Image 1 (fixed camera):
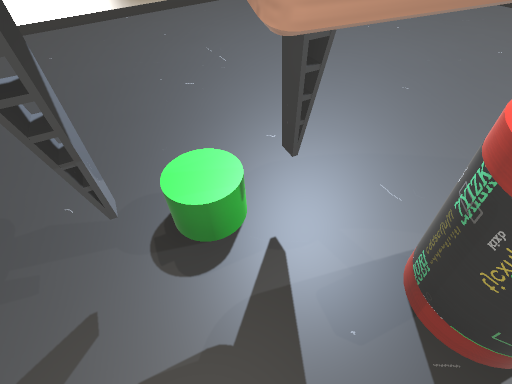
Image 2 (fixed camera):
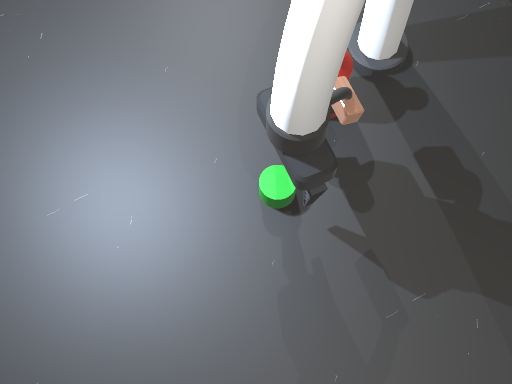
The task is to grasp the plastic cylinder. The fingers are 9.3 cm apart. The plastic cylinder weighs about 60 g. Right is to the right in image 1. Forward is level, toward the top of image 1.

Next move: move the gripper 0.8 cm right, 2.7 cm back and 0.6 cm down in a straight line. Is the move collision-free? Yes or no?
Yes
